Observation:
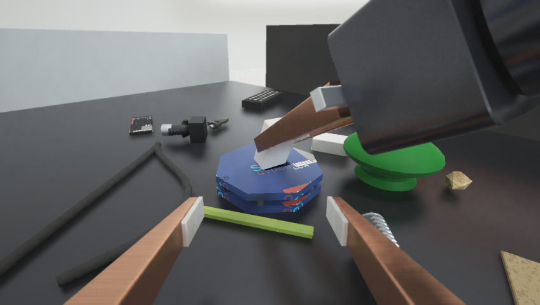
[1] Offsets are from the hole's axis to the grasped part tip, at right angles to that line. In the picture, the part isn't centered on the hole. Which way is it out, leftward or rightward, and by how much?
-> Leftward, 4 mm
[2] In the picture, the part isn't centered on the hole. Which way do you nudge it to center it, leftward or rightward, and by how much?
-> Rightward, 4 mm
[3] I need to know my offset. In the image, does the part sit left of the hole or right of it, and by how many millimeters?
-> Left of it, 4 mm
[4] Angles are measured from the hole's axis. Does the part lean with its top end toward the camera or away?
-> toward
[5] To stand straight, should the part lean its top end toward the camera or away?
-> away
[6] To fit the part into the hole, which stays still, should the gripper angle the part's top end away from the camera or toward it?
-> Angle the top end 15 degrees away from the camera.
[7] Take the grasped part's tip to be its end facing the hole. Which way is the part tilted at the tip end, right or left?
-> Left
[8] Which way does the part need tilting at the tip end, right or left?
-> Right
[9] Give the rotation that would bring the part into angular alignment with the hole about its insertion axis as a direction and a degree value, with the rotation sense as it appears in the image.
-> clockwise 10 deg
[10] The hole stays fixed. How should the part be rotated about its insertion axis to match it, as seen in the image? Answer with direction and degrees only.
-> clockwise 10 degrees
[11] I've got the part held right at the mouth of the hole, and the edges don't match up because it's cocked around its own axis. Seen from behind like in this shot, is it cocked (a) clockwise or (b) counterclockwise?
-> b
